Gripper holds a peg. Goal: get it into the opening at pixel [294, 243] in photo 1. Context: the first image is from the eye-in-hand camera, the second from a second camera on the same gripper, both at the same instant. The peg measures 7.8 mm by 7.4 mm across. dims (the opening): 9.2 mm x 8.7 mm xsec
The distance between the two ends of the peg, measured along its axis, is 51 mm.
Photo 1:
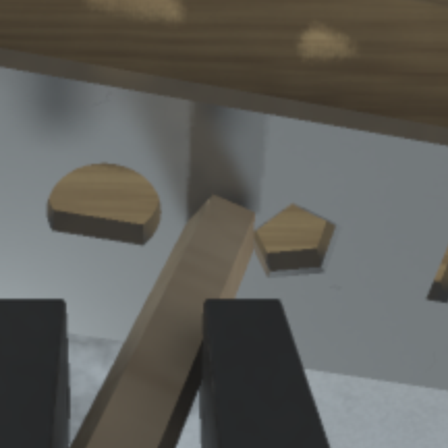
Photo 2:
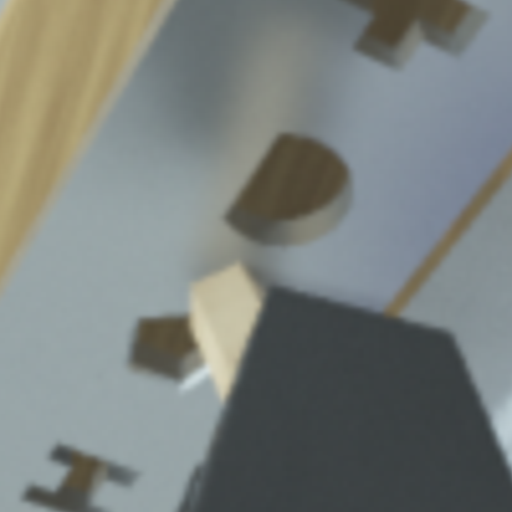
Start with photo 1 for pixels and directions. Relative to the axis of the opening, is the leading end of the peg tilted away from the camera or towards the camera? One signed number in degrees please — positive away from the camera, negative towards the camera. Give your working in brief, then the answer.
Leading end at [223, 228]
30 mm back along its center line: [156, 375]
If it were straight, that would be at [246, 424]
The difference has a component of 50.2 px towards the camera
At about 8.64 px/mm, that's 50.2 / 8.64 = 5.8 mm
Its tail end leans asin(5.8 / 30) = 11° that way, so its leading end points away from the camera
=> 11
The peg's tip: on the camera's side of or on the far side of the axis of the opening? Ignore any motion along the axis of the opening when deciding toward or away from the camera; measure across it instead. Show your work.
Photo 1: leading end at [223, 228], opening at [294, 243]
Photo 2: leading end at [227, 303], opening at [174, 350]
Let g be the gap along the axis, d the offset away from photo 1's camera, and s the offset to the right in photo 1
s ≈ -7.4 mm
In photo 1 it looks -3.0 mm out along the axis: 0.59 g + 0.81 d + 0.04 s = -3.0
In photo 2 it looks 4.7 mm across the axis (right is positive): -1.0 d - 0.06 s = 4.7
Solving: g = 1.3 mm, d = -4.3 mm
=> Camera's side
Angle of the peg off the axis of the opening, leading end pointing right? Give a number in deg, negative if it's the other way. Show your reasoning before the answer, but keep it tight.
Leading end at [223, 228]
30 mm back along its center line: [156, 375]
If it were straight, that would be at [246, 424]
The difference has a component of 79.7 px left
At about 11.5 px/mm, that's 79.7 / 11.5 = 6.9 mm
Its tail end leans asin(6.9 / 30) = 13° that way, so its leading end points right
=> 13
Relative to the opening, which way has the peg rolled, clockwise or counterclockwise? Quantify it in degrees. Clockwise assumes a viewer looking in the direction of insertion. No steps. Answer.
12° counterclockwise
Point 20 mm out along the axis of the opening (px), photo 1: [318, 363]
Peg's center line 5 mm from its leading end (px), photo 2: [239, 328]
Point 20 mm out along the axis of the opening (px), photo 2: [168, 506]
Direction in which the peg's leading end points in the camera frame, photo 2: [-0.27, -0.42, 0.87]
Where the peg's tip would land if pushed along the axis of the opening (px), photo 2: [227, 294]
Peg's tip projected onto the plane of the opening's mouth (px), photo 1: [222, 222]
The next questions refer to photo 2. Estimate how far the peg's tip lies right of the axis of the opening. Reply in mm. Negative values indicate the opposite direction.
4.8
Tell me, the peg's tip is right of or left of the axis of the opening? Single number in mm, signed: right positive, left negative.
4.8
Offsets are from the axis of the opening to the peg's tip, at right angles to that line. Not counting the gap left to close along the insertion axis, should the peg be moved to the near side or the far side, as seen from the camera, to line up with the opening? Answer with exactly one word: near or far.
far
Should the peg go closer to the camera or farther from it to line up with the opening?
Farther
